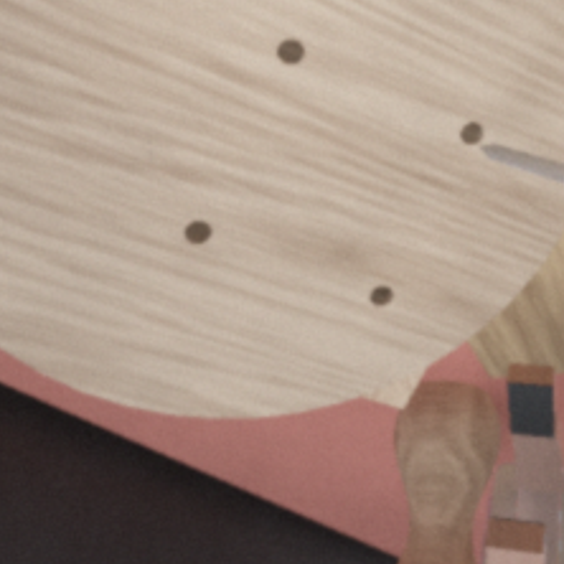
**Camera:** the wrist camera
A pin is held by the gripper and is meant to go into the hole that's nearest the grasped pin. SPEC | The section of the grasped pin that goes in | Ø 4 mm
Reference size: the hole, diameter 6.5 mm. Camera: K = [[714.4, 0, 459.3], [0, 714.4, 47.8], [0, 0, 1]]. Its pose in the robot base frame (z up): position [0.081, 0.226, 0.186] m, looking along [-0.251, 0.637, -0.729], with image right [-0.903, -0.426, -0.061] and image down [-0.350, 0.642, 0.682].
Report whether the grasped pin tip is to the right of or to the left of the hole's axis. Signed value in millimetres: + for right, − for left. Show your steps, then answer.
Tip at [480, 147], hole at [472, 133]
Gap along the axis ≈ 11.5 mm
Pushed straight in, it lands at [469, 130]
Its miss has a component of 3.2 px left
Scale that way ≈ 3.72 px/mm
Offset = 3.2 / 3.72 = 0.9 mm
Answer: -0.9
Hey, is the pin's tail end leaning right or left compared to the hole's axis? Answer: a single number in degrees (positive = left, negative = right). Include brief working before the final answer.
Tip at [480, 147]
30 mm back along its center line: [554, 170]
If it were straight, that would be at [517, 203]
The difference has a component of 39.1 px right
At about 4.59 px/mm, that's 39.1 / 4.59 = 8.5 mm
Its tail end leans asin(8.5 / 30) = 16° that way, so its tip points left
Answer: -16
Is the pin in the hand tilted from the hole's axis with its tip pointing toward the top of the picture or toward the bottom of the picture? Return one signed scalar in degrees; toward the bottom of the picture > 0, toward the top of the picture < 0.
11
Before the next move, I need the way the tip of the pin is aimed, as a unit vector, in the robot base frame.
[0.24, 0.74, -0.63]
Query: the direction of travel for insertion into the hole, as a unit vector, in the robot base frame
[0.06, 0.53, -0.84]
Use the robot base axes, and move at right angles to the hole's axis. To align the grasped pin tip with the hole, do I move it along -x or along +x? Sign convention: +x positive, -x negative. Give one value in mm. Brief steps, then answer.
Move right ≈ 0.8 mm, along [-0.91, -0.31, -0.26]
Move toward the bottom of the picture ≈ 0.9 mm, along [-0.40, 0.79, 0.47]
x: 0.8 × -0.91 + 0.9 × -0.4 = -1.1 mm
Answer: -1.1
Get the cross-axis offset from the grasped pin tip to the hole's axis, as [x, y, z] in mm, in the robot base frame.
[-1.1, 0.4, 0.2]
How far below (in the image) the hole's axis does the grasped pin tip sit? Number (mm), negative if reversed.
-0.9
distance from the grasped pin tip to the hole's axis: 1.2 mm
